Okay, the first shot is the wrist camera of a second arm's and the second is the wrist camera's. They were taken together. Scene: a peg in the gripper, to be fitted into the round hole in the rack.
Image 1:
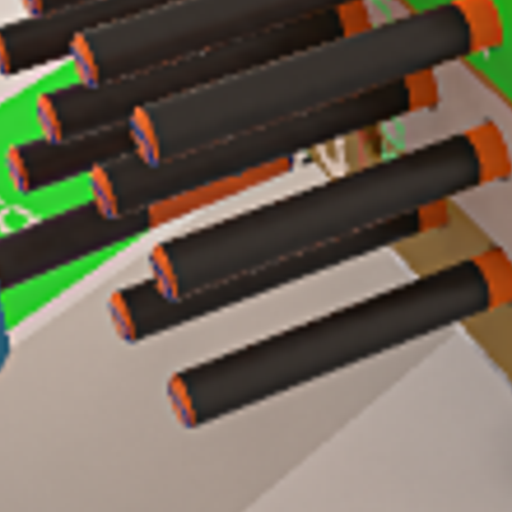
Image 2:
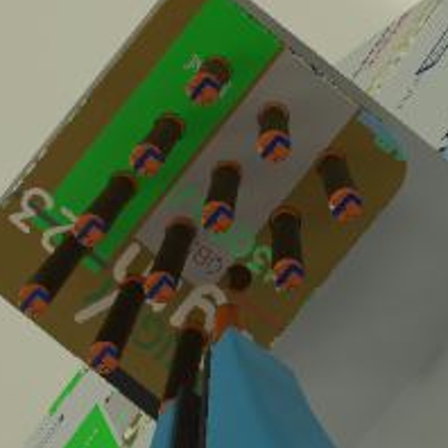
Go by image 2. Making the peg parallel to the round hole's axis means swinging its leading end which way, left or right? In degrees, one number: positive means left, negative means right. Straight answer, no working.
-3
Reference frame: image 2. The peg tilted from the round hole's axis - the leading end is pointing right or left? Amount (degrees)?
left, 3 degrees
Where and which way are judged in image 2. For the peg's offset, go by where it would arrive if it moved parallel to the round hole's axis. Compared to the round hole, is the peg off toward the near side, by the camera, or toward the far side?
Toward the far side, 5 mm.
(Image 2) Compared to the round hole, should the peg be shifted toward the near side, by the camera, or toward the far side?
Toward the near side, 5 mm.
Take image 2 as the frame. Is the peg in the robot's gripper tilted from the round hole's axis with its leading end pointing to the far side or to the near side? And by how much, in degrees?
far side, 1 degree
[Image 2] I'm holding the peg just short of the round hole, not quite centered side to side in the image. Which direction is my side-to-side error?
Leftward.
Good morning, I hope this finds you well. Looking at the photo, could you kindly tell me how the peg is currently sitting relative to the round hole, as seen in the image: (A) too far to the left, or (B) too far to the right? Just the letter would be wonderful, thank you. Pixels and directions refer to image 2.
A
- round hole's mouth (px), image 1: (369, 132)
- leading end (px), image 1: (286, 146)
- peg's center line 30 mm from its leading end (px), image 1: (13, 259)
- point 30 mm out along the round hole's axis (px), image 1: (92, 232)
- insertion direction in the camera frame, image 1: [0.86, -0.25, 0.44]
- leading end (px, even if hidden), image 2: (227, 315)
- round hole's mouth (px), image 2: (238, 279)
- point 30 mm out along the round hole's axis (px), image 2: (231, 339)
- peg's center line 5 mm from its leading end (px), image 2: (227, 325)
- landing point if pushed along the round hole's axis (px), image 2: (229, 302)
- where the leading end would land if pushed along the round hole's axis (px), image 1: (350, 123)
